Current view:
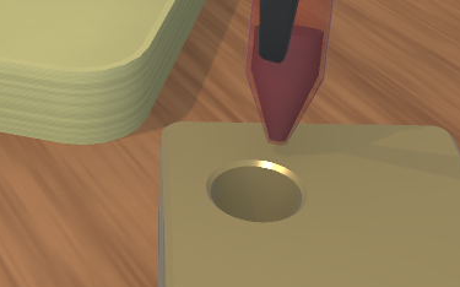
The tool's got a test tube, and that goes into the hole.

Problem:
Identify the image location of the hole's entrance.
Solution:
(256, 189)

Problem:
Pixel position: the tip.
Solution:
(277, 142)

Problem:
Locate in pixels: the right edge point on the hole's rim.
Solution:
(302, 195)

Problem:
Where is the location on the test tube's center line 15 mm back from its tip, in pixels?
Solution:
(283, 82)

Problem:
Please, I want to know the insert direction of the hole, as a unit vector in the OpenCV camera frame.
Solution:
[0.00, 0.82, 0.57]

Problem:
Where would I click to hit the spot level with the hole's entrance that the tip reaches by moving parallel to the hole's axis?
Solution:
(275, 152)

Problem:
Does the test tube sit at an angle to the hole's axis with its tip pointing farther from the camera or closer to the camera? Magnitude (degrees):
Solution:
19 deg closer

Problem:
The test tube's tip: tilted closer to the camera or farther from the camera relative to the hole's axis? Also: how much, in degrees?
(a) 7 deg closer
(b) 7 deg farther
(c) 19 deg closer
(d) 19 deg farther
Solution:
c

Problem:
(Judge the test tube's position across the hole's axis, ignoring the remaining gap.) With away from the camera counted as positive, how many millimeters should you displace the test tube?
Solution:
-16 mm
